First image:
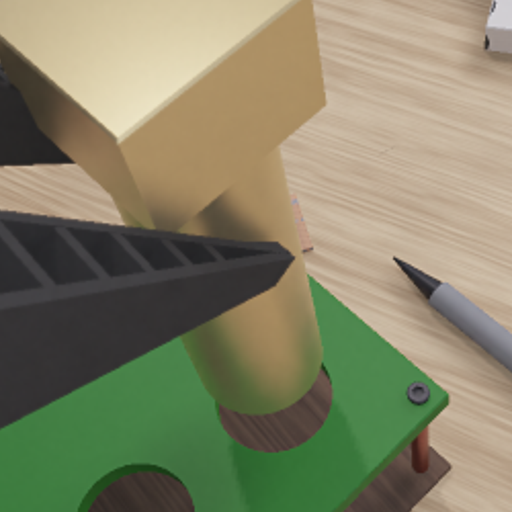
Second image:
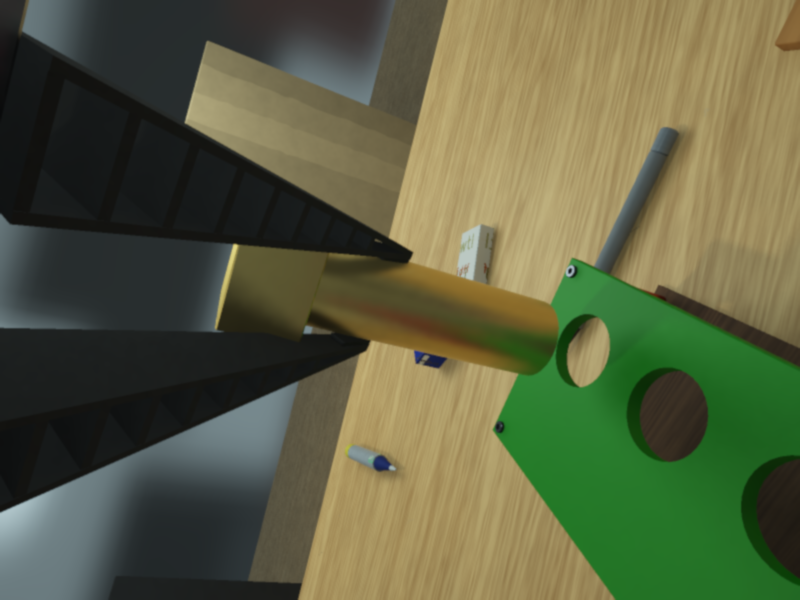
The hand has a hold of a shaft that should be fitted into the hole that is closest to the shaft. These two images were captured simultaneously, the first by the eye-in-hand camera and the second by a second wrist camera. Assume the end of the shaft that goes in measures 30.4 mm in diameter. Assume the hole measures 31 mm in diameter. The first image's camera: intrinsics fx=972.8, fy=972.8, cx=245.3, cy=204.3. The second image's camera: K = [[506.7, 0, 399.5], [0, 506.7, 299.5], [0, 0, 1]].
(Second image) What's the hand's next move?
It's lined up and straight, so push it straight in.
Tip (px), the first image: [259, 354]
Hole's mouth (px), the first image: [273, 394]
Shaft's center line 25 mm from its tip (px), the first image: [242, 306]
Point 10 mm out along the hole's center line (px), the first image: [267, 379]
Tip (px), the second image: [532, 337]
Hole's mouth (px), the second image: [580, 350]
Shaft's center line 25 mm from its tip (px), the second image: [479, 323]
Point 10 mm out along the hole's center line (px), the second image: [561, 345]
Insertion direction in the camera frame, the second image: [0.90, 0.24, 0.36]
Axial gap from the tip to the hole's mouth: 24.6 mm
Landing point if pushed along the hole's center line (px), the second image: [580, 350]
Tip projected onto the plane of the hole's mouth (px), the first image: [272, 394]
